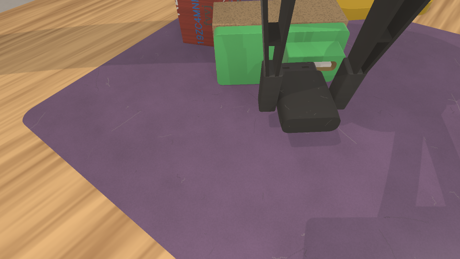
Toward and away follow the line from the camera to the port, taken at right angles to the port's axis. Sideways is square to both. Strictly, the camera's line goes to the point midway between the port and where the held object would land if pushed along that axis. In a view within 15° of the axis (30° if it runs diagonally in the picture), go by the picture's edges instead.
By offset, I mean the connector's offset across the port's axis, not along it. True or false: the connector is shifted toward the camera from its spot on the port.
True
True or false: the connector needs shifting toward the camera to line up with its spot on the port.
False
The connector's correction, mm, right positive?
13.2 mm
